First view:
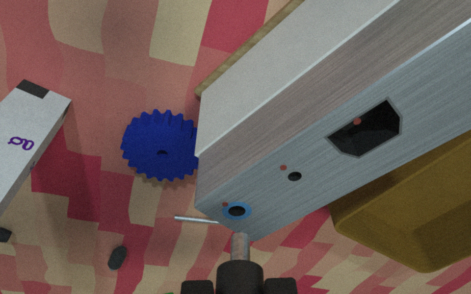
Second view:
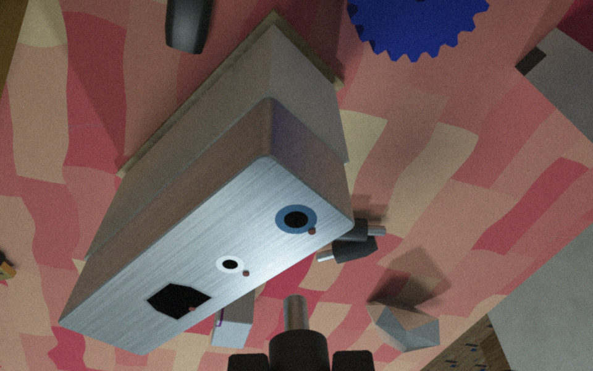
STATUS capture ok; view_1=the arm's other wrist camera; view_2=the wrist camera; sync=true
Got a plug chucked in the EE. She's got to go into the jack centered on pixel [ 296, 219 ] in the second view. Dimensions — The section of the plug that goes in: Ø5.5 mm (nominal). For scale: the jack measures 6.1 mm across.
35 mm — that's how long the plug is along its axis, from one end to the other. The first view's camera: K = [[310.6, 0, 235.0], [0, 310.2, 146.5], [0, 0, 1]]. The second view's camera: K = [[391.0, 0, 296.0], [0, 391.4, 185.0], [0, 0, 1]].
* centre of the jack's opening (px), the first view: x=236, y=211
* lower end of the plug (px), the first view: x=240, y=235
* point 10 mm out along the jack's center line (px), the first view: x=237, y=236
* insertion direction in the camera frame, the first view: [-0.02, -0.66, 0.75]
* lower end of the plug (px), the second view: x=294, y=298
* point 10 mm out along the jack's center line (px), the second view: x=296, y=251
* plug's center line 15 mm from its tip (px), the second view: x=299, y=362
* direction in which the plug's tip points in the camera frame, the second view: [-0.06, -0.66, 0.75]
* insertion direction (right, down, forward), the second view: [-0.02, -0.66, 0.75]
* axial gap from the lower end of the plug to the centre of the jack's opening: 16.0 mm
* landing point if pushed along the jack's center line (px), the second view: x=293, y=245
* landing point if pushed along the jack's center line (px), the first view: x=238, y=193
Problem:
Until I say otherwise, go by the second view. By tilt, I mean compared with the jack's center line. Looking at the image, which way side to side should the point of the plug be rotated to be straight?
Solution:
Right
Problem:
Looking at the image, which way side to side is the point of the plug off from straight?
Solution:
Left
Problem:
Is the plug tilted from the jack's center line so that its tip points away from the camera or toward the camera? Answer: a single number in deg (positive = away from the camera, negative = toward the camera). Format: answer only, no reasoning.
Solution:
0
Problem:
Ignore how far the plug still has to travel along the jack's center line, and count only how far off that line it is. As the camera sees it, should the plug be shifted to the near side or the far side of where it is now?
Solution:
the near side
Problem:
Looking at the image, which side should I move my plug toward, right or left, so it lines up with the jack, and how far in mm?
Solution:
Right, 0.7 mm
